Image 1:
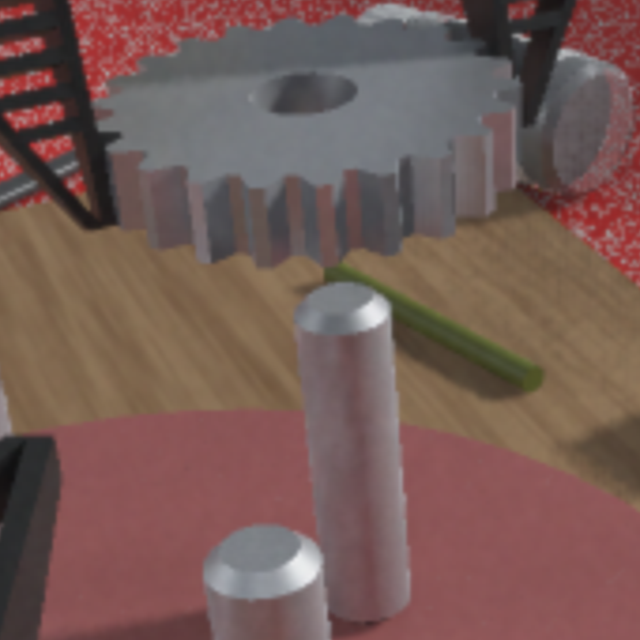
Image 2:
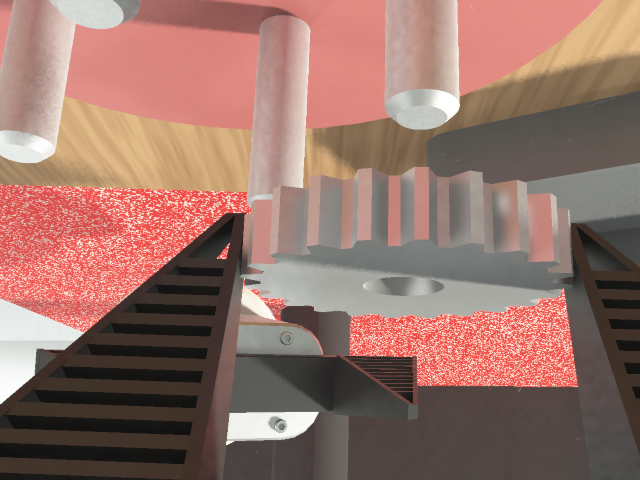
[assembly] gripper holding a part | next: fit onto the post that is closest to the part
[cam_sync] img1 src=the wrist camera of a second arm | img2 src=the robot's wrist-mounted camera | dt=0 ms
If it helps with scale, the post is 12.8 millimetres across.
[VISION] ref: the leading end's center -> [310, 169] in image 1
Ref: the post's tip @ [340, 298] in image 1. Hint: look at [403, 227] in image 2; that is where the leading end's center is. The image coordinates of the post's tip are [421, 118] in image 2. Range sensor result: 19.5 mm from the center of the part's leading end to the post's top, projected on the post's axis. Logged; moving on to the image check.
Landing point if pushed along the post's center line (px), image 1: [324, 307]
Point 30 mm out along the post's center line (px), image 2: [422, 287]
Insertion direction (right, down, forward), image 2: [0.04, -0.95, 0.31]
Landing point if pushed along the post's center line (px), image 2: [404, 121]
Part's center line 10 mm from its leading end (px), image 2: [403, 286]
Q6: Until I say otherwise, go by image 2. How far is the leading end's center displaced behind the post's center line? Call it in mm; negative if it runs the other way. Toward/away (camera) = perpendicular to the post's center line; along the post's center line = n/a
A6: 1.1
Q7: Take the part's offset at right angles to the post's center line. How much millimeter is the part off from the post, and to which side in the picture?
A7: 3.0 mm to the left
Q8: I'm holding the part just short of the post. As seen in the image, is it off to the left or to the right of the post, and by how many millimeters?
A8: To the left, 3.0 mm
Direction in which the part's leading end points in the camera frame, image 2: [0.04, -0.96, 0.29]
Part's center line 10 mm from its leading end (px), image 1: [304, 93]
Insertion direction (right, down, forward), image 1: [0.08, 0.83, 0.56]
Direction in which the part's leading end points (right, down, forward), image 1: [0.06, 0.81, 0.58]
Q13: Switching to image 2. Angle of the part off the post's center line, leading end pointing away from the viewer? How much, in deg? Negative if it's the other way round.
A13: -1
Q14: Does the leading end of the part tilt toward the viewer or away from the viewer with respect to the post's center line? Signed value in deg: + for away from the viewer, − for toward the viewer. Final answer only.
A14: -1
